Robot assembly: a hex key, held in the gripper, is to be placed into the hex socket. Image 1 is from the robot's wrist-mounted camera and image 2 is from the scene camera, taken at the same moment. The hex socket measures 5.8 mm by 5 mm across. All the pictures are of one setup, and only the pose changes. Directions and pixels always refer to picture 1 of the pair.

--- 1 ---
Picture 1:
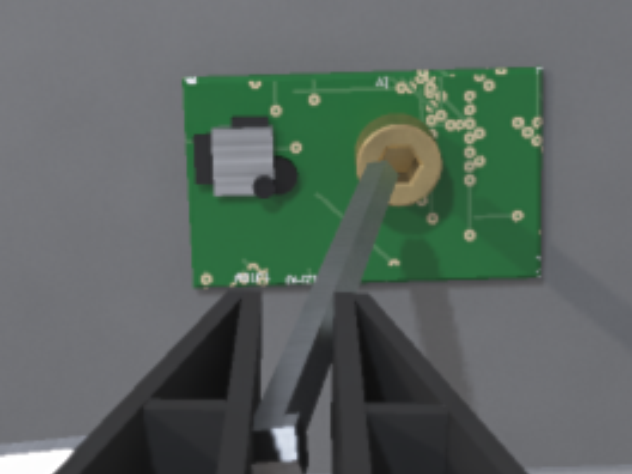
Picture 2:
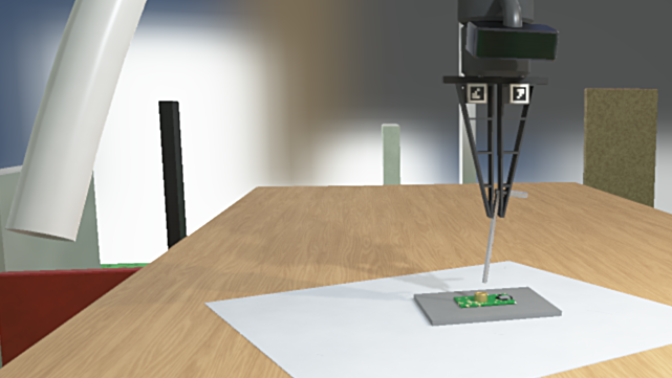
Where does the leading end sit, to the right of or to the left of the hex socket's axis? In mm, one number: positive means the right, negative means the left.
-3.1

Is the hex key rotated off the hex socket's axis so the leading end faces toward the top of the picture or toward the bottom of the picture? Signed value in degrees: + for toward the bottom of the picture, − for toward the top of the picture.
0

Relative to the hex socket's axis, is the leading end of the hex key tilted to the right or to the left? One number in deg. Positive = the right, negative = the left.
9

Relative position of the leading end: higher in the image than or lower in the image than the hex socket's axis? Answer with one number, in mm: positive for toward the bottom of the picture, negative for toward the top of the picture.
-1.0
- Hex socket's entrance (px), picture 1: [399, 166]
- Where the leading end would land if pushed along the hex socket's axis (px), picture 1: [376, 159]
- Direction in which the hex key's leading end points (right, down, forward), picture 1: [0.14, -0.26, 0.96]

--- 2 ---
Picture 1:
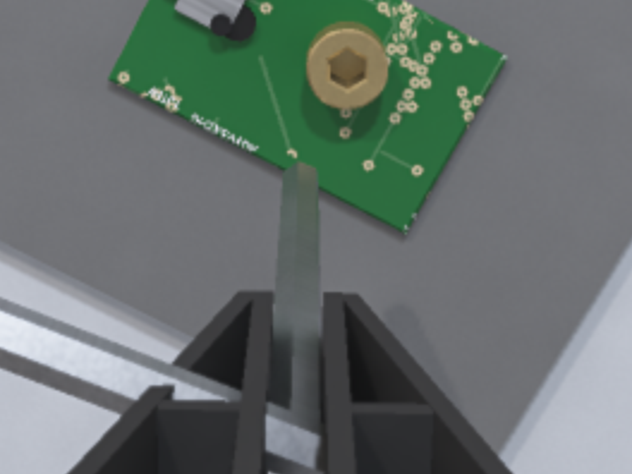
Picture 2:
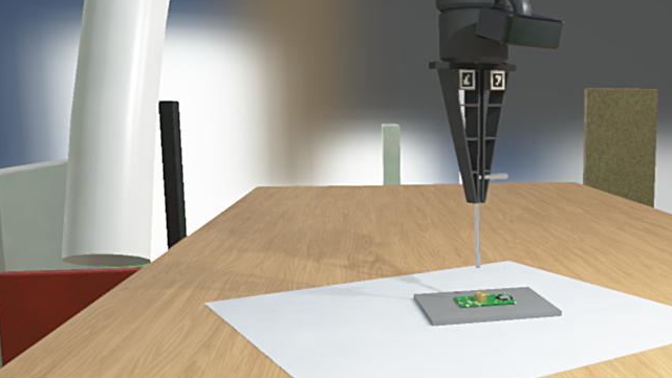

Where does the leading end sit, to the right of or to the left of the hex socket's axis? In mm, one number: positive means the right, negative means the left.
-6.3

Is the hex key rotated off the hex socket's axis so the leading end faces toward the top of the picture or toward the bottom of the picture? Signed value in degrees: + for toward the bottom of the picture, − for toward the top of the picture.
0

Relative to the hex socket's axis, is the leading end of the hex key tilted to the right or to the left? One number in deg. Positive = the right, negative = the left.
-1

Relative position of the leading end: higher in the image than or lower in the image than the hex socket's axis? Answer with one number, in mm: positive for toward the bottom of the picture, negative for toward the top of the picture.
10.7
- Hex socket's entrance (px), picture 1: [347, 69]
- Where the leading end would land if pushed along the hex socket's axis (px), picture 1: [303, 142]
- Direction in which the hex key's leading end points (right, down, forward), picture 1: [-0.01, -0.25, 0.97]
